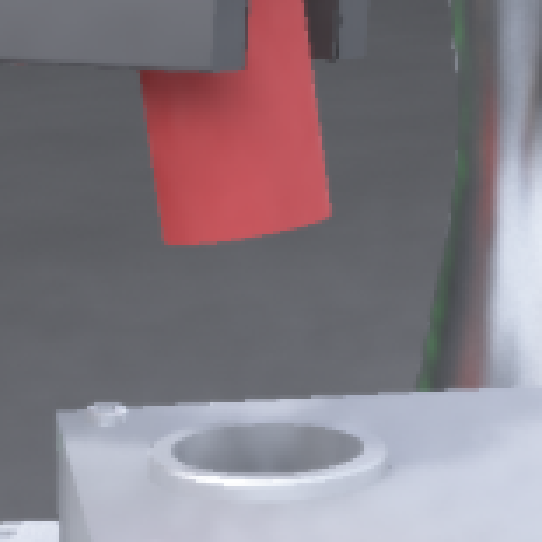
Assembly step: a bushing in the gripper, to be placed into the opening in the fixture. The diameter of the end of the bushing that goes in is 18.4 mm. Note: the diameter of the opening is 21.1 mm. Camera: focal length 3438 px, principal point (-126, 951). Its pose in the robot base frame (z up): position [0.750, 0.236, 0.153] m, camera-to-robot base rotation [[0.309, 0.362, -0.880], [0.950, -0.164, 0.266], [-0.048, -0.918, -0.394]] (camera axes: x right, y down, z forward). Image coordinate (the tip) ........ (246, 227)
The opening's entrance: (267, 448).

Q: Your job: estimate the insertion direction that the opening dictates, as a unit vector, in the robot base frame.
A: [0.00, 0.00, -1.00]

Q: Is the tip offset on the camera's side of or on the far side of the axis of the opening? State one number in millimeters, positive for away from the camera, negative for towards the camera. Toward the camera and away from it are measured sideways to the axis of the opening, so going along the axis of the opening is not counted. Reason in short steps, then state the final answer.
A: Tip at (246, 227), opening at (267, 448)
Gap along the axis ≈ 21.9 mm
Pushed straight in, it lands at (247, 423)
Its miss has a component of 25.7 px away from the camera
Scale that way ≈ 2.35 px/mm
Offset = 25.7 / 2.35 = 10.9 mm
So: 10.9

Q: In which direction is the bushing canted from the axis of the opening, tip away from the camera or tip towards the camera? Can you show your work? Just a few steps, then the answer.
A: Tip at (246, 227)
10 mm back along its center line: (234, 135)
If it were straight, that would be at (246, 135)
The difference has a component of 1.4 px away from the camera
At about 1.67 px/mm, that's 1.4 / 1.67 = 0.8 mm
Its rear end leans asin(0.8 / 10) = 5° that way, so its tip points towards the camera
So: Towards

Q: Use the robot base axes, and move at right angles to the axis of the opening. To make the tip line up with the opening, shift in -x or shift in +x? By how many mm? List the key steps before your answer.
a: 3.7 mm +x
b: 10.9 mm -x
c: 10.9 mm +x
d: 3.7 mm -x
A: Move right ≈ 2.1 mm, along [0.40, 0.92, 0.00]
Move away from the camera ≈ -10.9 mm, along [-0.92, 0.40, 0.00]
x: 2.1 × 0.4 + -10.9 × -0.92 = 10.9 mm
So: c

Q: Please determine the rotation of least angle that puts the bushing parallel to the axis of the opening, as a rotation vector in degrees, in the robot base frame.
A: [-5, 8, 0]

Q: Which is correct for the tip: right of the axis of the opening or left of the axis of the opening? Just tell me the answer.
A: Left

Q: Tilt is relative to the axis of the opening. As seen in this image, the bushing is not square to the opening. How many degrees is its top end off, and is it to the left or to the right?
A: 8 degrees, to the left

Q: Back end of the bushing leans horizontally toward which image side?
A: Left

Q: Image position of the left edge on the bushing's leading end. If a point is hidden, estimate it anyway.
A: (163, 241)

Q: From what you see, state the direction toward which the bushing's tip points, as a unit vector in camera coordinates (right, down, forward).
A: [0.17, 0.94, 0.30]

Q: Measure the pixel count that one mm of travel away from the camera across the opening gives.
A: 2.4

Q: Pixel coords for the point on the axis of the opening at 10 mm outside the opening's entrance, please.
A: (267, 358)

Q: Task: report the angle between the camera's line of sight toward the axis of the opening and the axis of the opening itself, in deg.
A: 75
